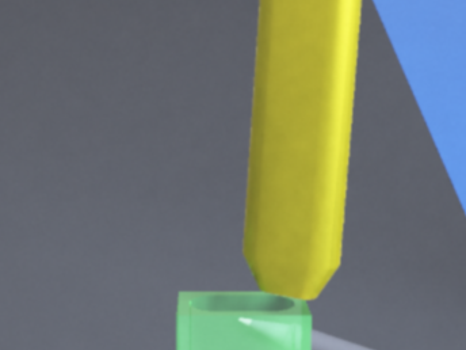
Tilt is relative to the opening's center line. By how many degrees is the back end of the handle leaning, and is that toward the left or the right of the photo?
3.4°, toward the right.
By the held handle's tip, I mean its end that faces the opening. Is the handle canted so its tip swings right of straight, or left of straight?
Left
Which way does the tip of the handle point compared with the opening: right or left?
Left
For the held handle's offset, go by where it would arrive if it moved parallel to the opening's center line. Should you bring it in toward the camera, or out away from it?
Out away from it
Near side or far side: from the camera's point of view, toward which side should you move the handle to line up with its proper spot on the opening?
Far side
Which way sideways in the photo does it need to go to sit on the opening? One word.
left
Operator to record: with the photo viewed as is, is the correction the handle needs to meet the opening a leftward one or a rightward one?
Leftward
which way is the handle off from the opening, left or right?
right
